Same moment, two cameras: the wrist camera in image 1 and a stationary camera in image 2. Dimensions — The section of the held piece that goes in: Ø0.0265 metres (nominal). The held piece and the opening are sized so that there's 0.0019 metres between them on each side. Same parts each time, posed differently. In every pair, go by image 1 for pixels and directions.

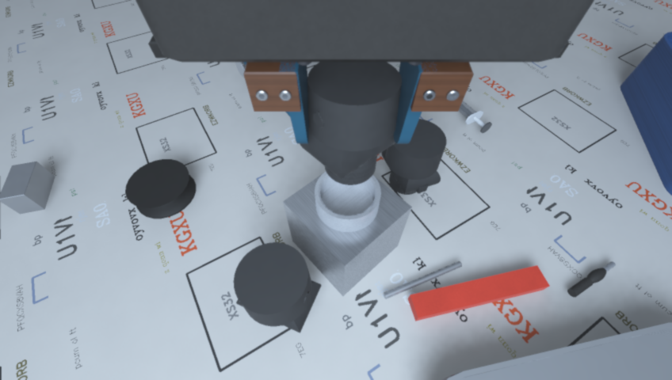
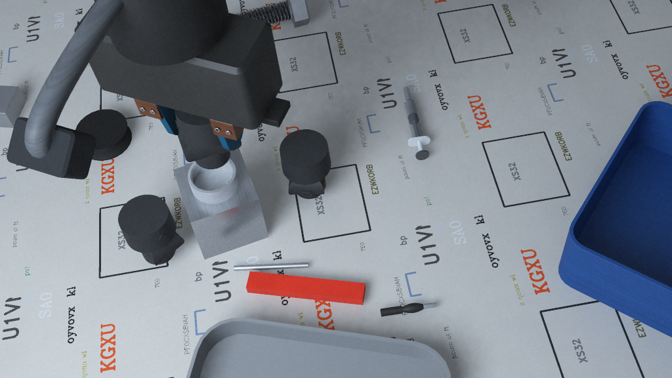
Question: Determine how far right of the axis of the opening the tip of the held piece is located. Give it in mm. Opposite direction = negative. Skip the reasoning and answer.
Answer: 0

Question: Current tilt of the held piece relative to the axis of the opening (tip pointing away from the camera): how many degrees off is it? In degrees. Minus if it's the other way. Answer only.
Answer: -6

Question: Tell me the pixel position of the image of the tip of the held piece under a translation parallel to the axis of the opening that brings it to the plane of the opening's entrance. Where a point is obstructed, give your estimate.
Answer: (349, 182)

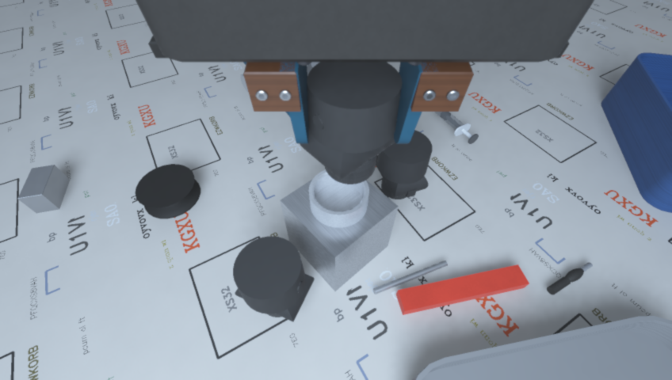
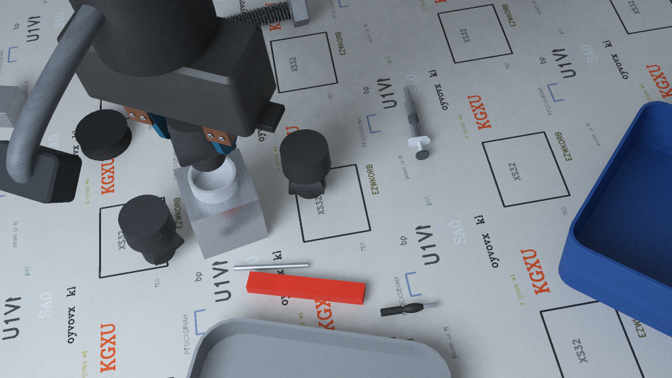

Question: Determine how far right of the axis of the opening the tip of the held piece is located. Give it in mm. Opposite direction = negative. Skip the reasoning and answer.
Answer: 6

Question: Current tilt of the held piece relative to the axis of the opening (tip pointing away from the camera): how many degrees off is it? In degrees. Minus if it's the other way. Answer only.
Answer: 0

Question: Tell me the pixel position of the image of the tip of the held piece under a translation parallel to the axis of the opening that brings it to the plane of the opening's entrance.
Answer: (348, 196)
